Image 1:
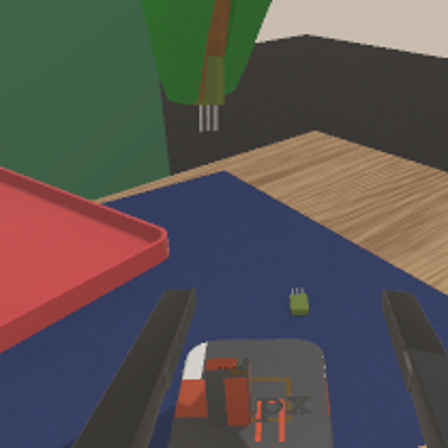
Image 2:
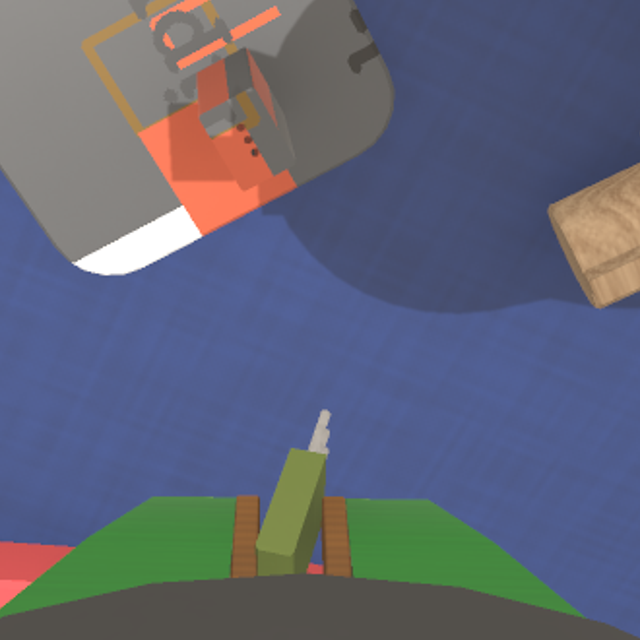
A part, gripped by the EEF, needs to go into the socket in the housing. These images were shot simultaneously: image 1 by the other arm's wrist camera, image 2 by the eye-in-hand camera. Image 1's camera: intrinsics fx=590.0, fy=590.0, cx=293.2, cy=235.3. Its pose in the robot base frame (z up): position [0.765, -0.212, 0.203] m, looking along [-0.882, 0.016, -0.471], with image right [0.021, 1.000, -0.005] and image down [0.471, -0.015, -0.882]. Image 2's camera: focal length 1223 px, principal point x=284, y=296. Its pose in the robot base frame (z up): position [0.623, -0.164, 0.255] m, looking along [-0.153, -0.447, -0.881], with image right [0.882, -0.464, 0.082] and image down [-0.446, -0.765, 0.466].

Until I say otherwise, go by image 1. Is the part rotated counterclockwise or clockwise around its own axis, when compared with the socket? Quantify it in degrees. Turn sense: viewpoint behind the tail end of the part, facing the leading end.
Clockwise, 29°
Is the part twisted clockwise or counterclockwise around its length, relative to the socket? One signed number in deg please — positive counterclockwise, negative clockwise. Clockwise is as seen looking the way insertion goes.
-29
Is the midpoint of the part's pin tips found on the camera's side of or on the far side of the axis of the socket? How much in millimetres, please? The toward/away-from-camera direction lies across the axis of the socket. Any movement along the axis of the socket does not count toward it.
Camera's side, 3.3 mm
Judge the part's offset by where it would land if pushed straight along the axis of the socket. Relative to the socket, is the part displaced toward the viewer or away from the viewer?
Toward the viewer
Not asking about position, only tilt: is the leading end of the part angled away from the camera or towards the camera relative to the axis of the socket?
Towards
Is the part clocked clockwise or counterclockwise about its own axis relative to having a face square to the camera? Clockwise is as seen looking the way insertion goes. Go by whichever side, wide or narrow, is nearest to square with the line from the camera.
Clockwise
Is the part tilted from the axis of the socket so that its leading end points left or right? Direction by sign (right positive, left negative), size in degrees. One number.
-4
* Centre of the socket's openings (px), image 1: x=227, y=367
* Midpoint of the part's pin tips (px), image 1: x=208, y=131
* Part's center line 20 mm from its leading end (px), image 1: x=207, y=59
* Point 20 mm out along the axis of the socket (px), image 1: x=223, y=323
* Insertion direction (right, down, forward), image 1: [0.01, 0.88, 0.47]
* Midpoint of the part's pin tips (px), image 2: x=325, y=432
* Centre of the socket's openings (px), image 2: x=248, y=140
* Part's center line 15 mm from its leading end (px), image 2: x=289, y=537
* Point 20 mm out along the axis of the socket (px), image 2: x=255, y=186
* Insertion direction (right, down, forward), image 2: [-0.08, -0.47, 0.88]
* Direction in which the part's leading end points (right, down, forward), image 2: [0.25, -0.57, 0.78]
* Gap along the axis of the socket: 90.2 mm
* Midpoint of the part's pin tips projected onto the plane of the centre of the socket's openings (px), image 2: x=265, y=130
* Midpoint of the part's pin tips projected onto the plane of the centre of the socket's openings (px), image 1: x=226, y=374
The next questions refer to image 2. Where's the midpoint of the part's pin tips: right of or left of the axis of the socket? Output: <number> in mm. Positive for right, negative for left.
3.1
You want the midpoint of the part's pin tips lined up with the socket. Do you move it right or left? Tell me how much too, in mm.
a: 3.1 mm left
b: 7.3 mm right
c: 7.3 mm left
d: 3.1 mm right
a
